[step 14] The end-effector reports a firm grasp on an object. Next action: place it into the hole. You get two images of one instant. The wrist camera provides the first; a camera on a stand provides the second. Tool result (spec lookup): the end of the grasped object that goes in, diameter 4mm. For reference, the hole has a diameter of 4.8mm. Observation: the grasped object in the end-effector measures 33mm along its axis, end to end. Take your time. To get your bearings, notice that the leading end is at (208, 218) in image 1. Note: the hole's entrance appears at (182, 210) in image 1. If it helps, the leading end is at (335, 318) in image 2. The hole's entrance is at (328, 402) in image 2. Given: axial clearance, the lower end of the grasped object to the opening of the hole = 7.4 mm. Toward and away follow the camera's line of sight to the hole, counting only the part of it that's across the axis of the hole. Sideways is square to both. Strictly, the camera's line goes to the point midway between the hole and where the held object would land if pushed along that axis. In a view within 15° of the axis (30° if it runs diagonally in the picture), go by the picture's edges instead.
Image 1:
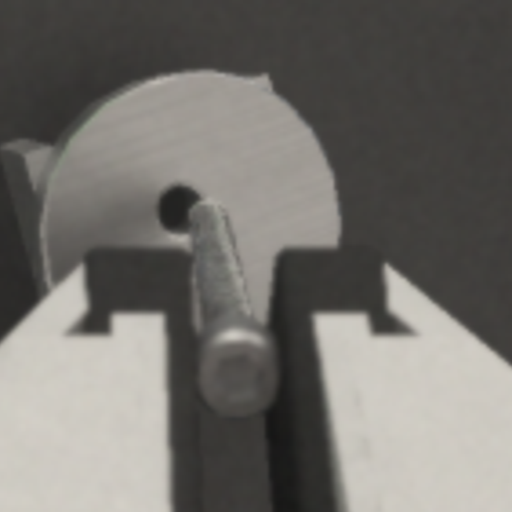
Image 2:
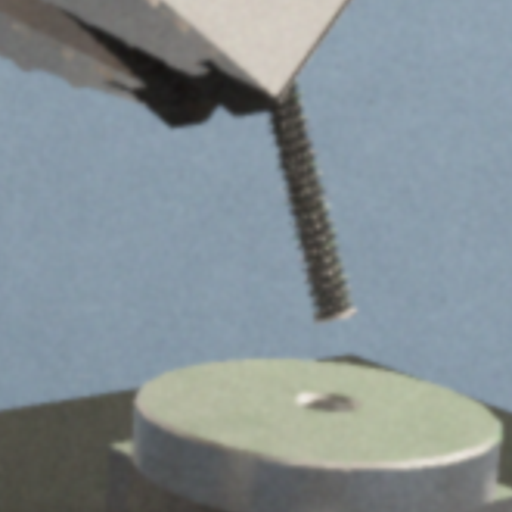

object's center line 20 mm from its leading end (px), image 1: (224, 303)
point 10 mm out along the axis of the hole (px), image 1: (216, 221)
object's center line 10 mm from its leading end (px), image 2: (307, 202)
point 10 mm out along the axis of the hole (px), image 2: (337, 288)
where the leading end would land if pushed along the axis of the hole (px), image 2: (329, 403)
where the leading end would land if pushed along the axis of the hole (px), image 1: (183, 210)

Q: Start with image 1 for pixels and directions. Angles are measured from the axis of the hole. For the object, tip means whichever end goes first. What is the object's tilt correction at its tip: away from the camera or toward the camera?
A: The tip needs 11° toward the camera.

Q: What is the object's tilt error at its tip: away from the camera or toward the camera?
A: The tip is off by 11° away from the camera.

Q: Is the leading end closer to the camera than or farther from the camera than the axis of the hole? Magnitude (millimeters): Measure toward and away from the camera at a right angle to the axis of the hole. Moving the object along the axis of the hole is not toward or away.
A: 0 mm

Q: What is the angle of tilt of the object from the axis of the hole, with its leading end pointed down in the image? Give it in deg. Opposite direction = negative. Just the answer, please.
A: -17

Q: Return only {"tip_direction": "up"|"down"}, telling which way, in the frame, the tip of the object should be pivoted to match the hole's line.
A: {"tip_direction": "down"}
